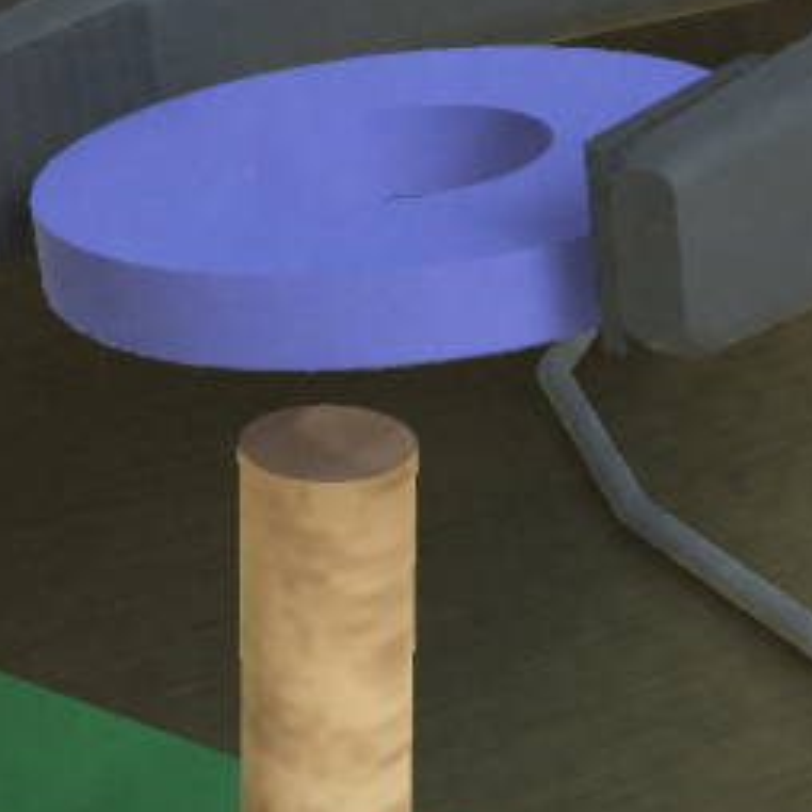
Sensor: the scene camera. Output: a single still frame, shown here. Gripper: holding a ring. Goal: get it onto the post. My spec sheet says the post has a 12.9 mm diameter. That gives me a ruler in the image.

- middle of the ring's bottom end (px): (410, 241)
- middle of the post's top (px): (327, 442)
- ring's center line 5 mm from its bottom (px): (402, 172)
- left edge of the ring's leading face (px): (46, 279)
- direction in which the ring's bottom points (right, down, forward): [0.09, 0.90, 0.42]
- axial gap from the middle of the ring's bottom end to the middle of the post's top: 17.4 mm
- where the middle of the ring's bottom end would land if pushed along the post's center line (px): (406, 468)
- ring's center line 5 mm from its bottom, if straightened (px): (411, 174)
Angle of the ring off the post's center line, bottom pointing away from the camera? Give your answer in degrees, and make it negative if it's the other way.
-4.6
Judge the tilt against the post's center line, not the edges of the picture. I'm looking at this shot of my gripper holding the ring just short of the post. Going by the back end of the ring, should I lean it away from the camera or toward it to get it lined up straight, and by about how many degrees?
Toward the camera, 4.6°
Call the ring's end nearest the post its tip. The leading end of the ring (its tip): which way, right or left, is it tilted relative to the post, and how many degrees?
Right, 7.2°
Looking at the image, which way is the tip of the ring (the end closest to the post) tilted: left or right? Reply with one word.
right
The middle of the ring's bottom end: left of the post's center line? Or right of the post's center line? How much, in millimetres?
5.6 mm right
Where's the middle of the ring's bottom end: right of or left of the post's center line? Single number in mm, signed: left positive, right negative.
-5.6
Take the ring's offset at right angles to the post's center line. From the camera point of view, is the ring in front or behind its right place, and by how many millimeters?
In front, 4.0 mm
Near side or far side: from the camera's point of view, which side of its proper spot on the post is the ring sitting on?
Near side
